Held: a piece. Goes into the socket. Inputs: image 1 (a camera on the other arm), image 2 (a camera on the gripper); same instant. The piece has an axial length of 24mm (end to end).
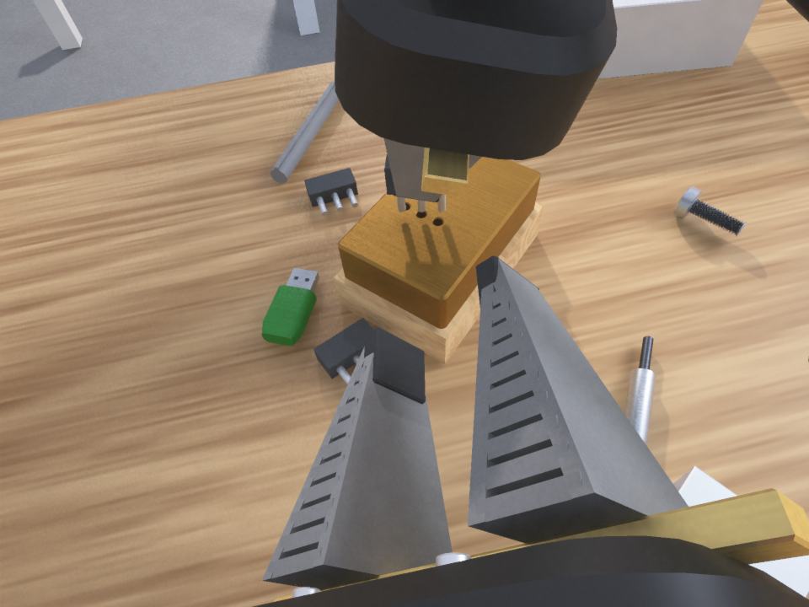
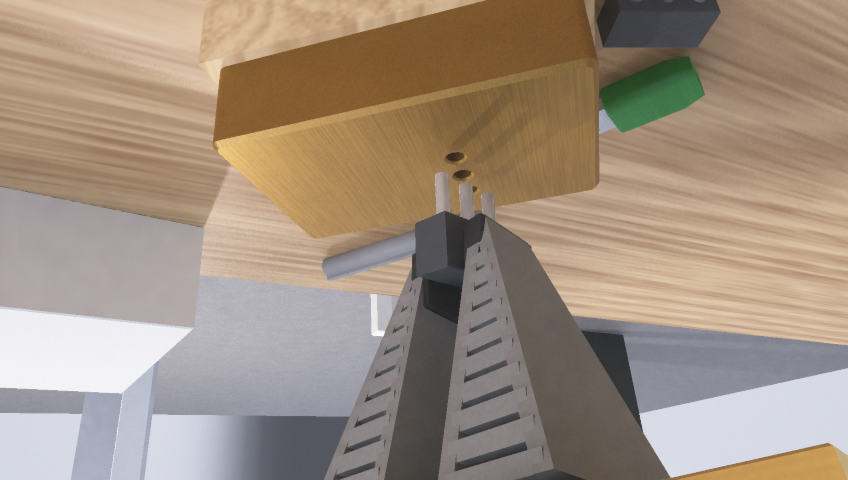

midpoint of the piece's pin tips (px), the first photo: (421, 209)
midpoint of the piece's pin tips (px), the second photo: (465, 185)

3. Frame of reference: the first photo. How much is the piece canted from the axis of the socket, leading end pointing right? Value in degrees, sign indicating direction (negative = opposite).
1
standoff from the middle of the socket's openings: 3.2 mm
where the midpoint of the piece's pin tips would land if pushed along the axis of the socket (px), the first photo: (421, 215)

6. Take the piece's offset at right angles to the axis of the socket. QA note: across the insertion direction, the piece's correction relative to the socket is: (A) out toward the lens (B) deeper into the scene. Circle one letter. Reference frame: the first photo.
B

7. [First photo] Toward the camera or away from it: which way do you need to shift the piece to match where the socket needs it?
Away
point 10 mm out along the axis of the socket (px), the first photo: (420, 195)
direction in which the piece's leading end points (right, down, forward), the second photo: [-0.04, -0.93, 0.36]
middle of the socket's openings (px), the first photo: (421, 213)

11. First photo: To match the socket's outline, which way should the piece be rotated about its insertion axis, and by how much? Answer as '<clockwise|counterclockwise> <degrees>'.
clockwise 30

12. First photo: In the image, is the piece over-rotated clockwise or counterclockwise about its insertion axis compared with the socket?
counterclockwise
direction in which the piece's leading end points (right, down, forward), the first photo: [0.07, 0.62, 0.78]
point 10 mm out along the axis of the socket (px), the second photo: (466, 213)

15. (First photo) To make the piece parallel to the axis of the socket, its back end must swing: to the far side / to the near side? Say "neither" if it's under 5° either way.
neither

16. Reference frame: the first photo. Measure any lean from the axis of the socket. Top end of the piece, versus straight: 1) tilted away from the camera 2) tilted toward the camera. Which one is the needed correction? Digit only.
2
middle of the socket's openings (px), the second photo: (462, 175)
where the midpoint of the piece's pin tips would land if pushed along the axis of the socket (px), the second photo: (464, 173)

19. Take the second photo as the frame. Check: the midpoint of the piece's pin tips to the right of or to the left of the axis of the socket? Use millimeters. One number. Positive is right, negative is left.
0.4
